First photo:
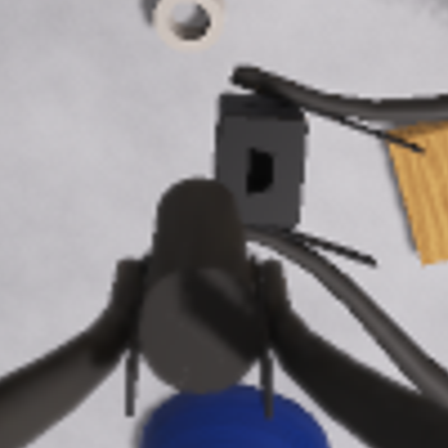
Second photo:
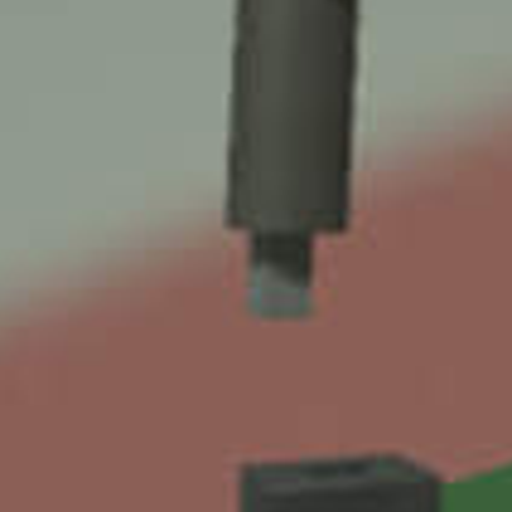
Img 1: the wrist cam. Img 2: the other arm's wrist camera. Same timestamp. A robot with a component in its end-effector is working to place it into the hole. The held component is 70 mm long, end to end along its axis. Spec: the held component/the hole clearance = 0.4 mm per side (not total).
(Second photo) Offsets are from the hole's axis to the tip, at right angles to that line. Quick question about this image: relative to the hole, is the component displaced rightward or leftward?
It's displaced leftward.
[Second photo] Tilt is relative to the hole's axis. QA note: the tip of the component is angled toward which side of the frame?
Left
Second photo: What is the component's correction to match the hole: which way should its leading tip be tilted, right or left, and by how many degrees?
Right, 4 degrees
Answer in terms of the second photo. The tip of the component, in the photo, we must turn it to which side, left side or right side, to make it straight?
right
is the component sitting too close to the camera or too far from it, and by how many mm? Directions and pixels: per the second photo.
too far from the camera, 10 mm
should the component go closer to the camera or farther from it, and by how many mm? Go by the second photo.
closer to the camera, 10 mm
